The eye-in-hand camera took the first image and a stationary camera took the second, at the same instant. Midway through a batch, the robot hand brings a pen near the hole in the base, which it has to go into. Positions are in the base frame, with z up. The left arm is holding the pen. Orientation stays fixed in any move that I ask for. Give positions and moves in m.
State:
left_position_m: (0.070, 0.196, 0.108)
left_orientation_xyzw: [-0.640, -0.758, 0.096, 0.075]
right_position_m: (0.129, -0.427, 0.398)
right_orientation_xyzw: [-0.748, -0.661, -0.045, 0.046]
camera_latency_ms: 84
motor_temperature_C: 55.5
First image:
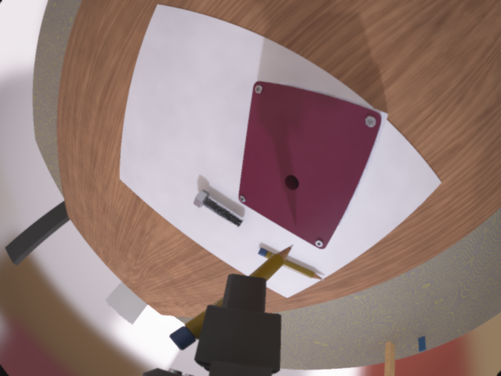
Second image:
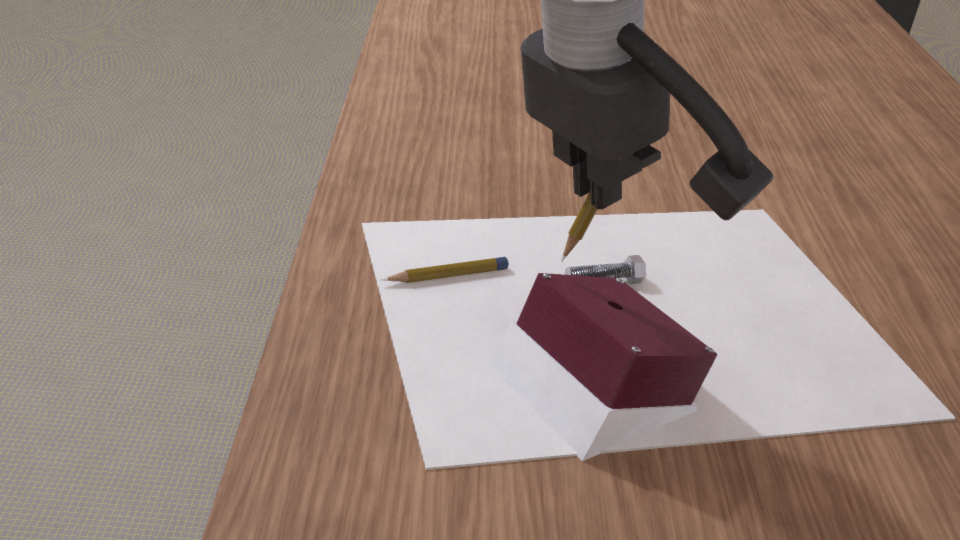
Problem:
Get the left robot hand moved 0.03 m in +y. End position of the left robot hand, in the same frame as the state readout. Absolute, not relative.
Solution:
(0.070, 0.226, 0.108)
